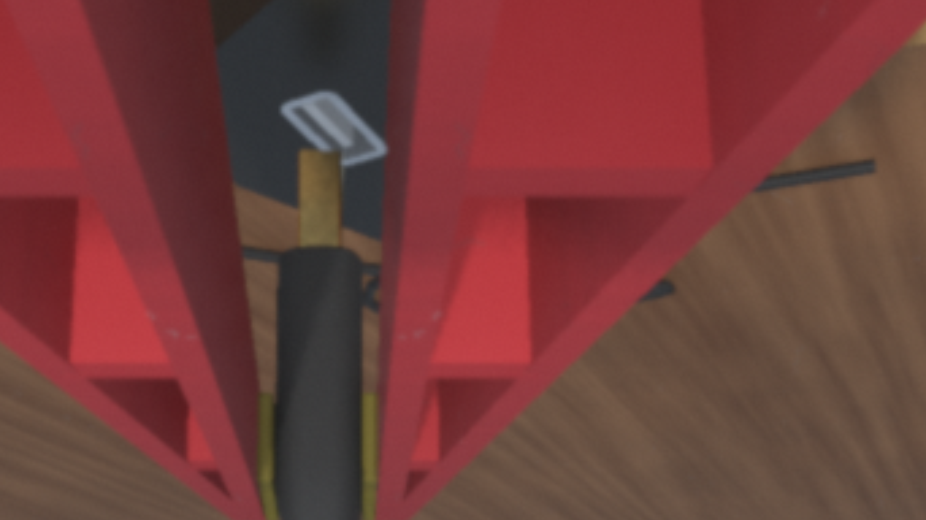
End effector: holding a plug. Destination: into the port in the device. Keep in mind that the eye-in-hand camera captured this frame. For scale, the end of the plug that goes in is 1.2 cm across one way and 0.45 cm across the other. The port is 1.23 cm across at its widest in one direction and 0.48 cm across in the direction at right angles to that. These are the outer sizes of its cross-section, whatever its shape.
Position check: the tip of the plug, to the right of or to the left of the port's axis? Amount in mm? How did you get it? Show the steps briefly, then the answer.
Tip at (321, 178), port at (335, 129)
Gap along the axis ≈ 9.0 mm
Pushed straight in, it lands at (322, 104)
Its miss has a component of 13.4 px left
Scale that way ≈ 8.86 px/mm
Offset = 13.4 / 8.86 = 1.5 mm
Answer: left, 1.5 mm
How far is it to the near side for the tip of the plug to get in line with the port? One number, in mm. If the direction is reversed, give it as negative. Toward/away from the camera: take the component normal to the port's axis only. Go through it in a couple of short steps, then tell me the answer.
Tip at (321, 178), port at (335, 129)
Gap along the axis ≈ 9.0 mm
Pushed straight in, it lands at (322, 104)
Its miss has a component of 24.9 px to the near side
Scale that way ≈ 5.01 px/mm
Offset = 24.9 / 5.01 = 5.0 mm
Answer: -5.0
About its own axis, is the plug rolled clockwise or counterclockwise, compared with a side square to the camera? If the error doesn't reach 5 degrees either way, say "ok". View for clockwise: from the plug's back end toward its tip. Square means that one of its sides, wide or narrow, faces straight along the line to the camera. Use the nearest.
ok
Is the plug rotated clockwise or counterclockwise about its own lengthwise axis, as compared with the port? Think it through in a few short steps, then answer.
Across its tip, its midline runs from (301, 178) to (342, 178)
Matched to the port, that would run from (303, 183) to (339, 173)
So it's rolled about 29° clockwise
Answer: clockwise
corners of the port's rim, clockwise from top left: (289, 108), (326, 96), (378, 149), (343, 160)
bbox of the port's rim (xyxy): [289, 96, 378, 160]
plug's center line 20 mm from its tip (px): (320, 348)
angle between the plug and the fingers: 90 degrees
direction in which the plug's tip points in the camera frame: [0.00, -0.97, 0.24]
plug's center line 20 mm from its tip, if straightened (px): (320, 348)
